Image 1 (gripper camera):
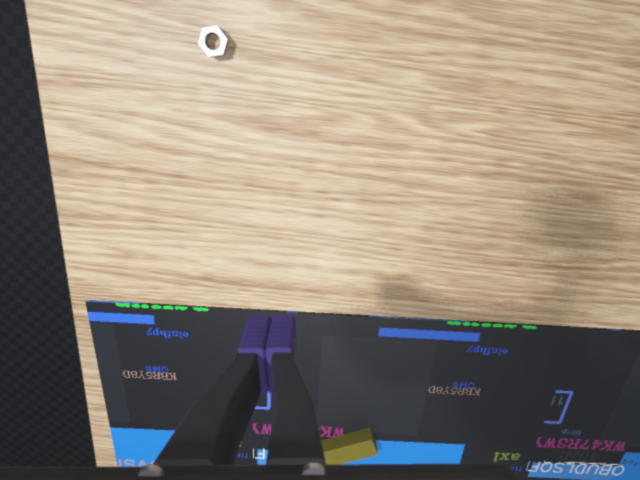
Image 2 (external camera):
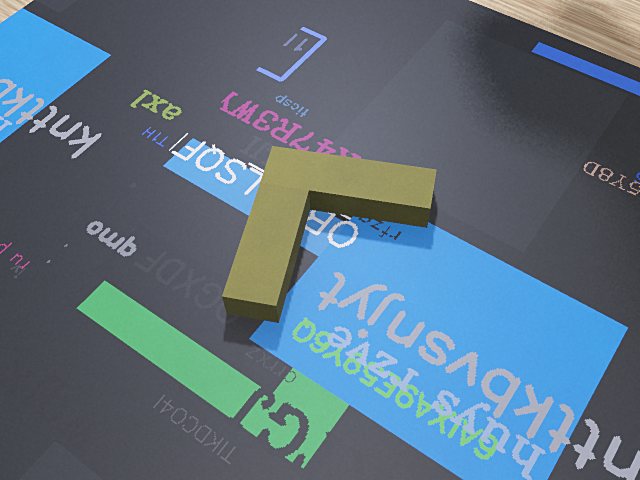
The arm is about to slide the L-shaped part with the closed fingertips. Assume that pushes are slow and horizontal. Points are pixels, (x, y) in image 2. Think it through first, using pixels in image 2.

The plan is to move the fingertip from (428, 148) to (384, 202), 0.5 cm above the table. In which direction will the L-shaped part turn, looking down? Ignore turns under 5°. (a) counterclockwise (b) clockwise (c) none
Center of mass: (314, 213)
Looking along the push, its line passes 2.1 cm left of the center of mass.
Pushing on the left turns it clockwise.
Answer: b
